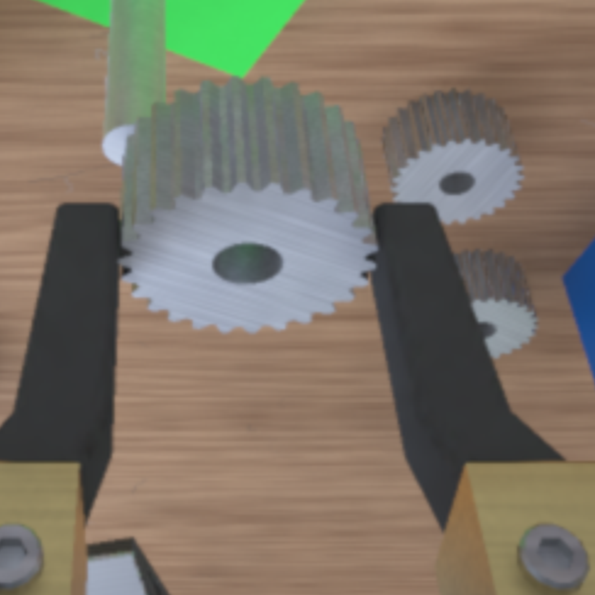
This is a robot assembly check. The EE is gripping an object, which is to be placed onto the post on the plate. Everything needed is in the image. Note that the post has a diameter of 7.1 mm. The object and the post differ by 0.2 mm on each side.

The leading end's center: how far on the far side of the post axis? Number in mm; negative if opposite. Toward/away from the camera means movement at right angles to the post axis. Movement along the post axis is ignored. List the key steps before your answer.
Leading end at [241, 158], post at [134, 146]
Gap along the axis ≈ 0.9 mm
Pushed straight on, it lands at [240, 152]
Its miss has a component of 7.6 px away from the camera
Scale that way ≈ 6.0 px/mm
Offset = 7.6 / 6.0 = 1.3 mm
So: 1.3

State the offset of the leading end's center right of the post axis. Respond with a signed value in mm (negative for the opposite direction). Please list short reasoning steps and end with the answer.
Leading end at [241, 158], post at [134, 146]
Gap along the axis ≈ 0.9 mm
Pushed straight on, it lands at [240, 152]
Its miss has a component of 106.0 px right
Scale that way ≈ 8.93 px/mm
Offset = 106.0 / 8.93 = 11.9 mm
So: 11.9

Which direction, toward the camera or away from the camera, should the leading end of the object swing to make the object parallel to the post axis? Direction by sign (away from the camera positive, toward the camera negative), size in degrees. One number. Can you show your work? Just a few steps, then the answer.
If it were straight, the object would be seen about 49° from end-on
It's seen about 50° from end-on
Its rear end leans 50 - 49 = 1° away from the camera, so its leading end points toward the camera
So: 1

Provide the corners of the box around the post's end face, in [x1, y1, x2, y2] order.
[102, 124, 165, 167]

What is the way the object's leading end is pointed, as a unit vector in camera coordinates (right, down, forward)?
[0.00, -0.70, 0.71]

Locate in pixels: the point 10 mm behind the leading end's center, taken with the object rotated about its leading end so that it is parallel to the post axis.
[245, 229]
